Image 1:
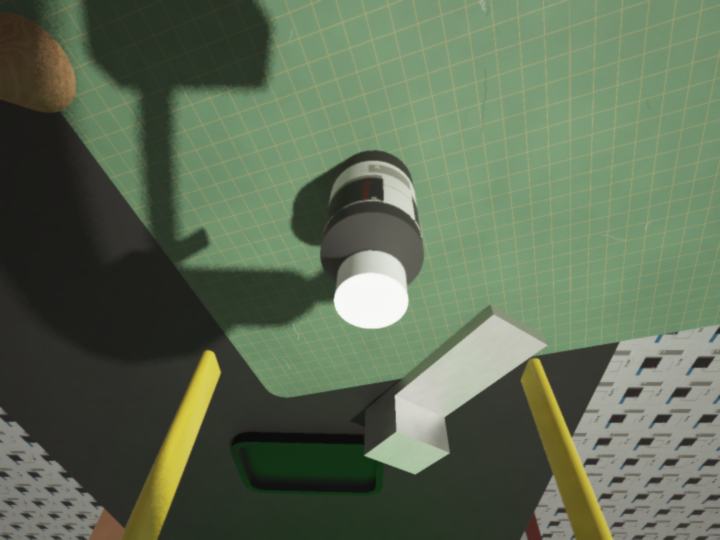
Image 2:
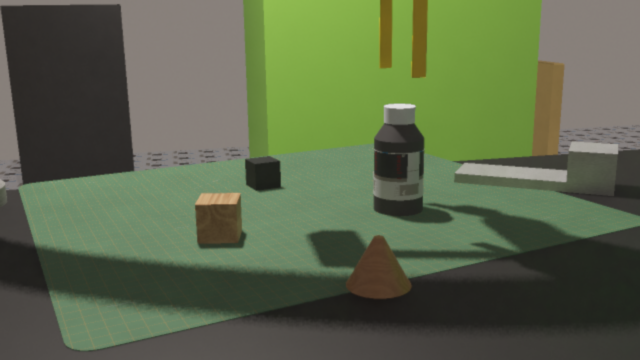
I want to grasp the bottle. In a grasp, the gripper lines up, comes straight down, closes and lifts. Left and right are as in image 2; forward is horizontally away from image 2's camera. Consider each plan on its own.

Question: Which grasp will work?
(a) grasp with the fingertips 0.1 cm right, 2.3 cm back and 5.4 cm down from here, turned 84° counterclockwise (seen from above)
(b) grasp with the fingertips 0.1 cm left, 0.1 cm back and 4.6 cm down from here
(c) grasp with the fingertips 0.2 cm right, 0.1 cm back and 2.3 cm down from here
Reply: (b)

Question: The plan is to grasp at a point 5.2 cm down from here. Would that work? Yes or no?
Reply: Yes

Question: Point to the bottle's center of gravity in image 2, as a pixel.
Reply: [398, 165]

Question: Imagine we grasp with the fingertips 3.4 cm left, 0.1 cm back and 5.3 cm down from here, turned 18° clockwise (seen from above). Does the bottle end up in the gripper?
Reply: No.

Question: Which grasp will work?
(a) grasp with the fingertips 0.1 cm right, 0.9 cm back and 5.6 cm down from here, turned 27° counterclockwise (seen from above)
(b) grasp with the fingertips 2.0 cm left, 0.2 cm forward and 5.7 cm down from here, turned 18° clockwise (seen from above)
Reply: (a)

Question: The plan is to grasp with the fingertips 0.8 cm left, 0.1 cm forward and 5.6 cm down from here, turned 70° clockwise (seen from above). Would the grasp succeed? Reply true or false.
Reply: true

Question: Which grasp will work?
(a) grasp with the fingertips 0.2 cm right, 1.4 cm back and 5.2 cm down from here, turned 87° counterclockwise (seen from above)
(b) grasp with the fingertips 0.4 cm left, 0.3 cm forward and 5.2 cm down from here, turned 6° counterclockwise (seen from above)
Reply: (b)

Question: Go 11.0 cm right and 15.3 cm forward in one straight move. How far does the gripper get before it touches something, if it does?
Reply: All the way
